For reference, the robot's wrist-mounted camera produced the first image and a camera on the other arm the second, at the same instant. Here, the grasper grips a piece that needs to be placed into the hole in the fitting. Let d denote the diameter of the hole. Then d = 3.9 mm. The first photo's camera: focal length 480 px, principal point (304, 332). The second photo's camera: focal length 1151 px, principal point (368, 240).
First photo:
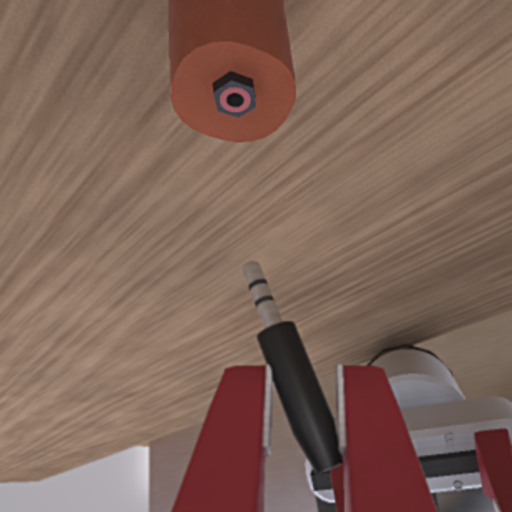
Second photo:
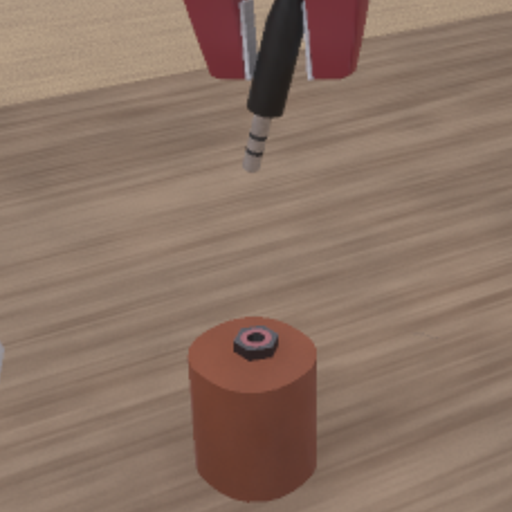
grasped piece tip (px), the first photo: (249, 264)
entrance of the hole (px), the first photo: (235, 100)
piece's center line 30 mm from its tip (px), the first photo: (309, 416)
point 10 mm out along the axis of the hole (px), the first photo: (238, 136)
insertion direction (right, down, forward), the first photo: [-0.12, -0.93, 0.35]
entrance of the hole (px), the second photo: (256, 337)
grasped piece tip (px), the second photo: (250, 169)
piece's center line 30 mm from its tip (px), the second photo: (283, 32)
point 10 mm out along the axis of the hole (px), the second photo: (254, 298)
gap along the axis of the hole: 40.2 mm
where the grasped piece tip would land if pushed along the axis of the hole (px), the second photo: (256, 337)
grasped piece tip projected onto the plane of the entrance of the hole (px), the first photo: (235, 100)

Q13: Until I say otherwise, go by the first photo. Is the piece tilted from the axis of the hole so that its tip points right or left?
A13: left

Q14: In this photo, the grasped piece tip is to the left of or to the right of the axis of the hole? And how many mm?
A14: 0.0 mm

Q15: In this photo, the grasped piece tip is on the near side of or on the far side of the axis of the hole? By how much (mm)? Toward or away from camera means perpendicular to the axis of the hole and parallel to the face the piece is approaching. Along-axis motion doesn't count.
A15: 0.0 mm

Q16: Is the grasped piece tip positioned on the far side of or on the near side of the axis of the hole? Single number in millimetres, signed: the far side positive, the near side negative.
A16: 0.0
